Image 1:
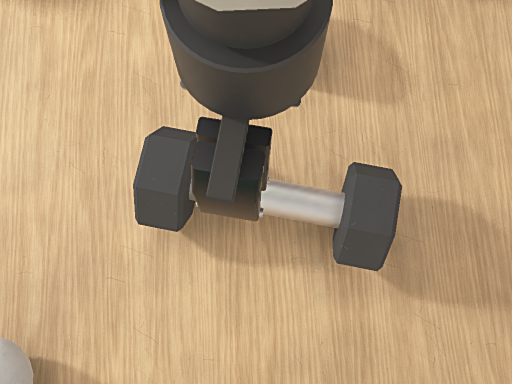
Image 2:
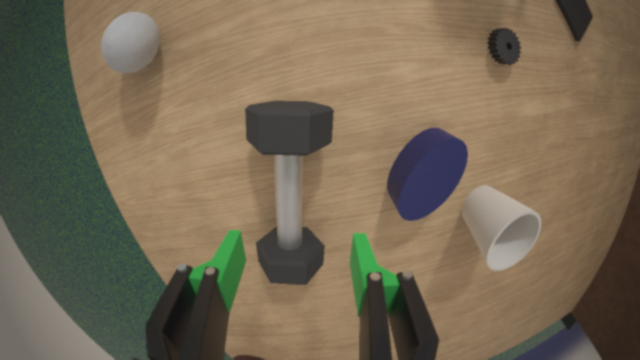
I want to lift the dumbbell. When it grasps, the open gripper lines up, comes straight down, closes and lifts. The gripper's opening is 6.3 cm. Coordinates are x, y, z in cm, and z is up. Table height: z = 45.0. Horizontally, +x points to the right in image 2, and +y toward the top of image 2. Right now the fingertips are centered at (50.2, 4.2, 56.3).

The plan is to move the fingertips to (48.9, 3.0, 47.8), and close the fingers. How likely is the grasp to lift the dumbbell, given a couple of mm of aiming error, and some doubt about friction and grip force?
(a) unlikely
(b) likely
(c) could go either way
b

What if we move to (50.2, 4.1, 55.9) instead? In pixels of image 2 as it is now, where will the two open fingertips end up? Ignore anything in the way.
(245, 243) and (350, 246)

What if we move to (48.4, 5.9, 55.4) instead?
(215, 213) and (320, 217)
